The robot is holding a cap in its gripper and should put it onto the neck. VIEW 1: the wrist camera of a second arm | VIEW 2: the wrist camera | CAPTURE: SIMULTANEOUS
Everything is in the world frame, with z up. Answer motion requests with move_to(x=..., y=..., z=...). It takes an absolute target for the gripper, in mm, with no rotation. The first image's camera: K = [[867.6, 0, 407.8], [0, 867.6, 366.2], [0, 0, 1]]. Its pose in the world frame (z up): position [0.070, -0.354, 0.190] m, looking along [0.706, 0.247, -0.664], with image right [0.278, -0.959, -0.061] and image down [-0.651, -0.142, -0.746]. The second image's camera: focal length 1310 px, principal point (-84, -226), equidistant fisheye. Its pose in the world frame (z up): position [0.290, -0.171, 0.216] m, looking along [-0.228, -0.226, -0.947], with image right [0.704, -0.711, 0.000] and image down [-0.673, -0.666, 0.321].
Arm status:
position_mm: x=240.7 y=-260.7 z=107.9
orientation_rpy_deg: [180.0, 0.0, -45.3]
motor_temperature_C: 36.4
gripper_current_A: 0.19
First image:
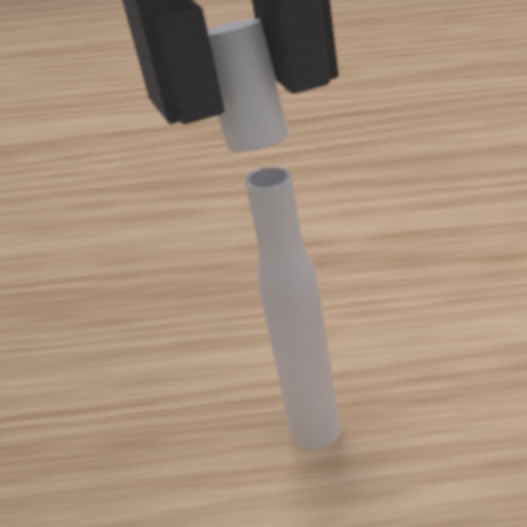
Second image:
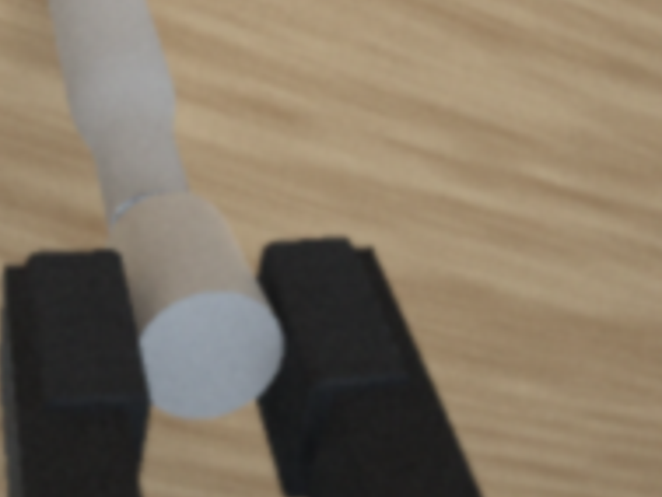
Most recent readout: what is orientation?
[180.0, 0.0, -45.3]
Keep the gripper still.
move_to(x=240.7, y=-260.7, z=107.9)
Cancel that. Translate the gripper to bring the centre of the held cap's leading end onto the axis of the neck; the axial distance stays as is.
move_to(x=238.5, y=-262.6, z=107.9)
